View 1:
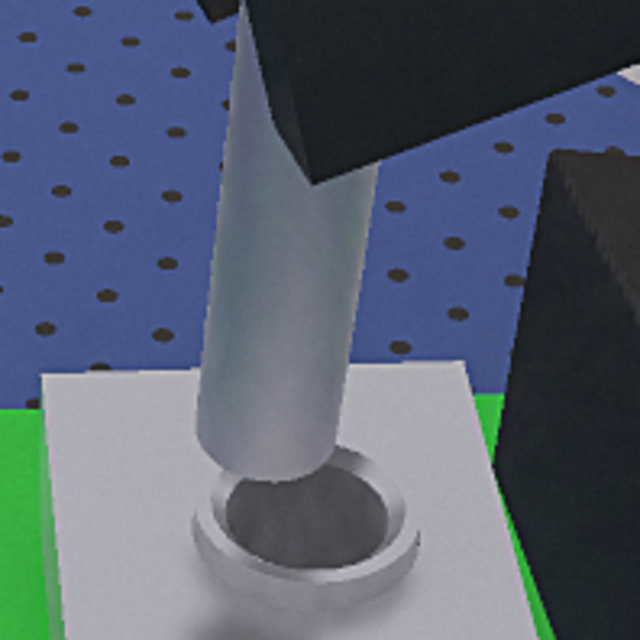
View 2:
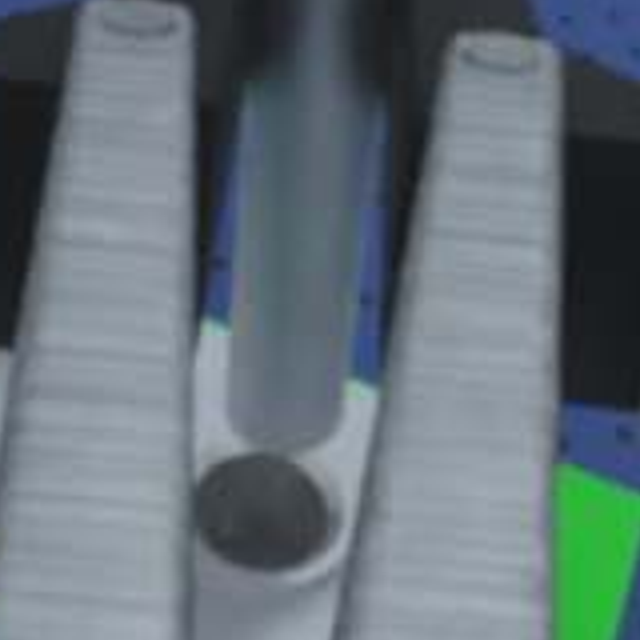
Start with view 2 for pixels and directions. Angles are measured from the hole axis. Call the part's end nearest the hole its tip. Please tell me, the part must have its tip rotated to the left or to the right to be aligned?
To the left.

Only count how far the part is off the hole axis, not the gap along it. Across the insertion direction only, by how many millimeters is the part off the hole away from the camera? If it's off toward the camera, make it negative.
+4 mm

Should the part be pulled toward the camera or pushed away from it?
pulled
